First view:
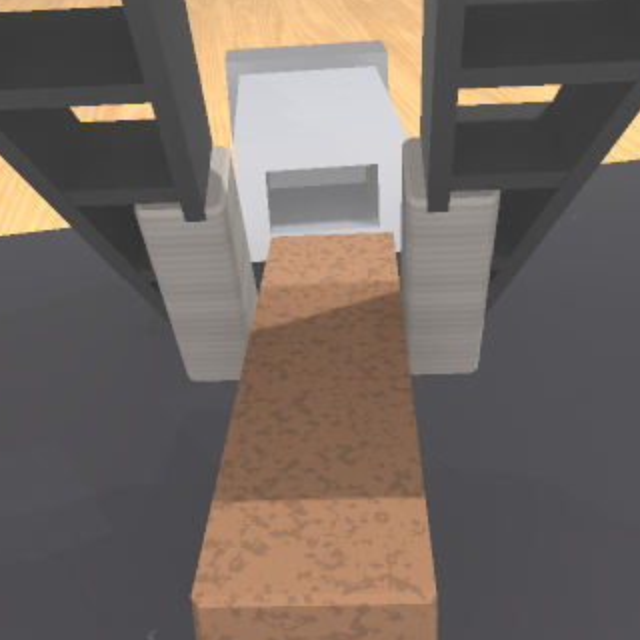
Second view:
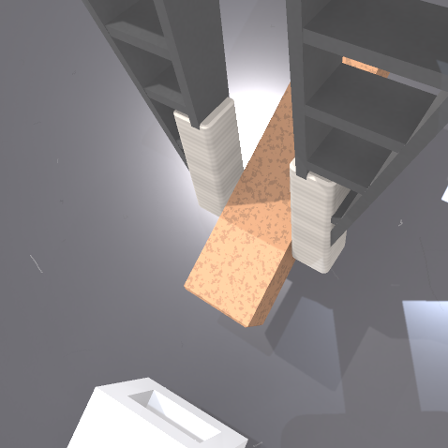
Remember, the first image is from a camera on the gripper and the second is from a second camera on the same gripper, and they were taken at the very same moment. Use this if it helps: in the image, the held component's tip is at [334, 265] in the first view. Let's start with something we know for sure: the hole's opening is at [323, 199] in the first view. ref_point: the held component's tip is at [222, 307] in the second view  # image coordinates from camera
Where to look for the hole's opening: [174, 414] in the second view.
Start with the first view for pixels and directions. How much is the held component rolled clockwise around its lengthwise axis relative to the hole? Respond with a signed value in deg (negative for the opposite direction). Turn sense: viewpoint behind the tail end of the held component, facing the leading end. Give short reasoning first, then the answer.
Across its leading end, its midline runs from [278, 267] to [390, 263]
Matched to the hole, that would run from [278, 267] to [390, 263]
So it's rolled about 0°
=> 0
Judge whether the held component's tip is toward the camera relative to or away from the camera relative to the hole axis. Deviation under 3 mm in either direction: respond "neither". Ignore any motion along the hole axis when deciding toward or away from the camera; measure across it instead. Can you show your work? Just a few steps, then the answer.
The first view: leading end at [334, 265], hole at [323, 199]
The second view: leading end at [222, 307], hole at [174, 414]
Let g be the gap along the axis, d the offset away from the first view's camera, and s the offset to the right in the first view
s ≈ -0.1 mm
In the first view it looks 9.6 mm out along the axis: 0.37 g + 0.93 d = 9.6
In the second view it looks 23.1 mm out along the axis: 0.95 g + 0.31 d + 0.08 s = 23.1
Solving: g = 24.1 mm, d = 0.7 mm
=> neither
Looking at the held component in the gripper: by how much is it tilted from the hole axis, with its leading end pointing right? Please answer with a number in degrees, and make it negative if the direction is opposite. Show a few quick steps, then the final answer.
Leading end at [334, 265]
50 mm back along its center line: [324, 473]
If it were straight, that would be at [371, 494]
The difference has a component of 42.9 px left
At about 10.59 px/mm, that's 42.9 / 10.59 = 4.1 mm
Its tail end leans asin(4.1 / 50) = 5° that way, so its leading end points right
=> 5
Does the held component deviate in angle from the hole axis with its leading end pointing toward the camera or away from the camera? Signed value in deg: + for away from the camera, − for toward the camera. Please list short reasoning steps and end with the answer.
If it were straight, the held component would be seen about 26° from end-on
It's seen about 23° from end-on
Its tail end leans 26 - 23 = 3° toward the camera, so its leading end points away from the camera
=> 3
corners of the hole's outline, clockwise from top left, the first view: [265, 171], [377, 163], [379, 226], [270, 234]
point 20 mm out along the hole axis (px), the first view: [331, 249]
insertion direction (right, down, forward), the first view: [-0.06, -0.41, 0.91]
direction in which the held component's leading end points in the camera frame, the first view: [0.03, -0.36, 0.93]
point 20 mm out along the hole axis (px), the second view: [213, 325]
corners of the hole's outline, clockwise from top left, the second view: [127, 395], [154, 389], [221, 431], [199, 443]
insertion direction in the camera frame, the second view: [-0.40, 0.90, -0.16]
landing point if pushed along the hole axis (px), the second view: [176, 413]
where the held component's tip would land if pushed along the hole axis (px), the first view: [323, 203]
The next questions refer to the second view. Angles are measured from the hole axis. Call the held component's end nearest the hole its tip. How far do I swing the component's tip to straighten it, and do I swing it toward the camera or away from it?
5°, toward the camera
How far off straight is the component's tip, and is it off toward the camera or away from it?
5°, away from the camera
